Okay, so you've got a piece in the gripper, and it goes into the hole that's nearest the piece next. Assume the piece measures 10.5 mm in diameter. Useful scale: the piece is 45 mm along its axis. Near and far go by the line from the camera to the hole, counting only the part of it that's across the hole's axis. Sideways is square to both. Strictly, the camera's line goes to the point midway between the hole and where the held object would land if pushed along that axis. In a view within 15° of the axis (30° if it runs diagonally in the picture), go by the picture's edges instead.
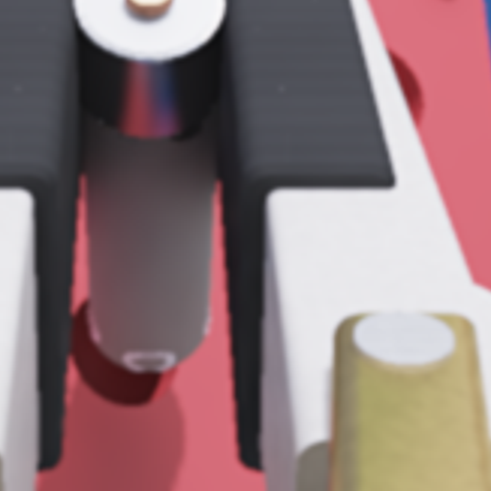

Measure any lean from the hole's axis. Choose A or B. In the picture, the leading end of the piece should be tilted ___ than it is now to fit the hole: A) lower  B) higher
B
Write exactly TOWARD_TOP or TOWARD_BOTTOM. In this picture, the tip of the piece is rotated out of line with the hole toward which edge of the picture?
TOWARD_BOTTOM
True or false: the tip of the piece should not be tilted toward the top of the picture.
False
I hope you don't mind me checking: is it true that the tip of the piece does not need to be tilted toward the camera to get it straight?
No
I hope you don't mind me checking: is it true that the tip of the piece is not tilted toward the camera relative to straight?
Yes
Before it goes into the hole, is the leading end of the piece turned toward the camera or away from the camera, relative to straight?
away
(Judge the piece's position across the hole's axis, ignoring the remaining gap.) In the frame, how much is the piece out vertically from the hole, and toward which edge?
1 mm, toward the top edge
